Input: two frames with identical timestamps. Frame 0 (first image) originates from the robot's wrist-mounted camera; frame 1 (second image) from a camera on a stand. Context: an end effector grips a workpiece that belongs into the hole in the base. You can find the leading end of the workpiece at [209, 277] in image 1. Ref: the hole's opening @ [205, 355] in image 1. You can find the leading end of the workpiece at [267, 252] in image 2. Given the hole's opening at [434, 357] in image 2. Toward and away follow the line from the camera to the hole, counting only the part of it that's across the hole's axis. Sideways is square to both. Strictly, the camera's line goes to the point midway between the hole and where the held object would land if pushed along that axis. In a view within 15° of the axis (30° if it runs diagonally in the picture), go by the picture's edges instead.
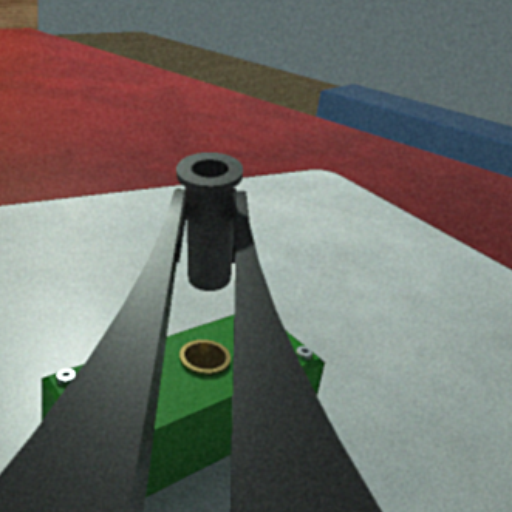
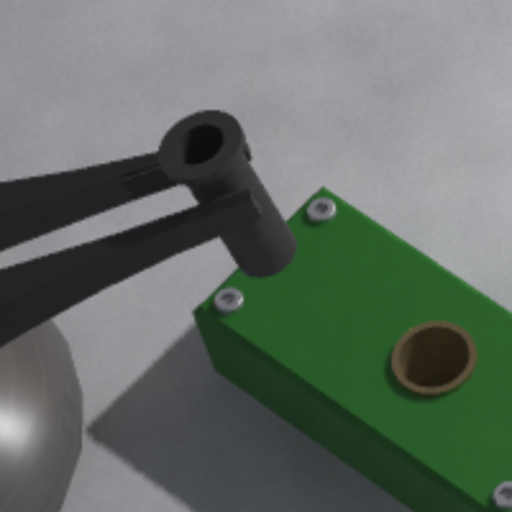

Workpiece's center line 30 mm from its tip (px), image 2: [205, 154]
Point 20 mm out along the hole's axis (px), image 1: [212, 304]
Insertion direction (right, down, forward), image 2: [0.01, 0.57, 0.82]
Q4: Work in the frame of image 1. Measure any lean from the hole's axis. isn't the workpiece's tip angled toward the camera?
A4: no
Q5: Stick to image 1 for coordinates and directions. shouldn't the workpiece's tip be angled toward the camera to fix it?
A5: yes
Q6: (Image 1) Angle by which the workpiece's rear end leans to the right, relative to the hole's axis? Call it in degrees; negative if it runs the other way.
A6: -6
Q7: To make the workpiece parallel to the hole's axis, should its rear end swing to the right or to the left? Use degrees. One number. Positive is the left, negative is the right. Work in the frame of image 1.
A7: -6
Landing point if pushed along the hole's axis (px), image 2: [309, 375]
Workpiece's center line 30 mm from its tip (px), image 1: [209, 178]
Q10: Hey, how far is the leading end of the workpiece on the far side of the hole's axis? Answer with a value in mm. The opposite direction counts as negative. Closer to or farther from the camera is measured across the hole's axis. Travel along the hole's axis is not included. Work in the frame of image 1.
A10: -24.3
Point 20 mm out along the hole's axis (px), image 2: [418, 302]
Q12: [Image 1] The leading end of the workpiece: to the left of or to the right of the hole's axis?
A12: Left
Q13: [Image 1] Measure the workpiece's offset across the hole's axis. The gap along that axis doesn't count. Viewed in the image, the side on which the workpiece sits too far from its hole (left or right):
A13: Left
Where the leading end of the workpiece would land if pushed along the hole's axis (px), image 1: [192, 406]
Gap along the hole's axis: 44.0 mm
